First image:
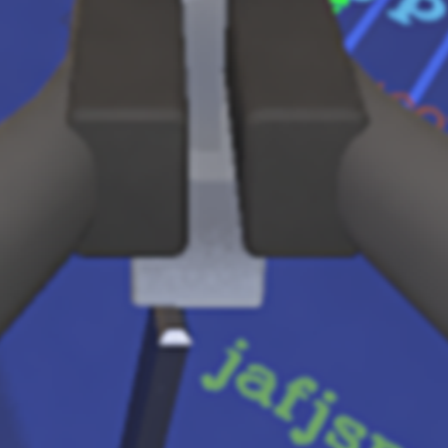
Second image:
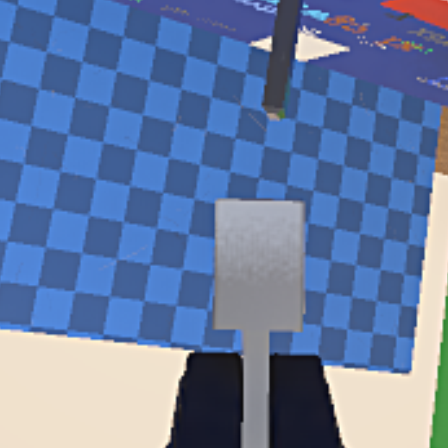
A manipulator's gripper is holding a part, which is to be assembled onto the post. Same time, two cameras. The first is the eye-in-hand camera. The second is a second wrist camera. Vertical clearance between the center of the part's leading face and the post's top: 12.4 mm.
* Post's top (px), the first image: (172, 312)
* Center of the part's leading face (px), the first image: (195, 241)
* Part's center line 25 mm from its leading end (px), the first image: (201, 33)
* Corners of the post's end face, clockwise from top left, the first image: (161, 294), (176, 293), (183, 331), (167, 331)
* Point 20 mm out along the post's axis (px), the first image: (205, 168)
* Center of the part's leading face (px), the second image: (257, 203)
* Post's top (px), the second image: (273, 116)
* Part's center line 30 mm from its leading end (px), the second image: (253, 441)
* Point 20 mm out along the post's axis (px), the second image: (251, 261)
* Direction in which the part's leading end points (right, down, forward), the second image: [0.02, -0.98, 0.20]
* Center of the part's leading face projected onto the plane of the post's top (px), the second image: (271, 114)
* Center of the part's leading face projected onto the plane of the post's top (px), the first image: (175, 327)
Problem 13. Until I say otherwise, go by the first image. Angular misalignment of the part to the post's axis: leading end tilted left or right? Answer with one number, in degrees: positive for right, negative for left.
7
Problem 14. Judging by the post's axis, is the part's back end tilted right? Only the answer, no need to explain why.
No
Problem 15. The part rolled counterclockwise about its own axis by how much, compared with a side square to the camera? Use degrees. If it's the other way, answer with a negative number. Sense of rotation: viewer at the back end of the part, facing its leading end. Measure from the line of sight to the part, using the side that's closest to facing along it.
2
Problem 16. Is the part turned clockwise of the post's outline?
Yes.
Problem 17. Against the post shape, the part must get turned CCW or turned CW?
CCW
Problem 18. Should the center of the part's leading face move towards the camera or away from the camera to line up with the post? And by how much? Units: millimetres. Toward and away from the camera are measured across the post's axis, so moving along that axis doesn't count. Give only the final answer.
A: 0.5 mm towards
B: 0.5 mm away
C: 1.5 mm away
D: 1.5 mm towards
C
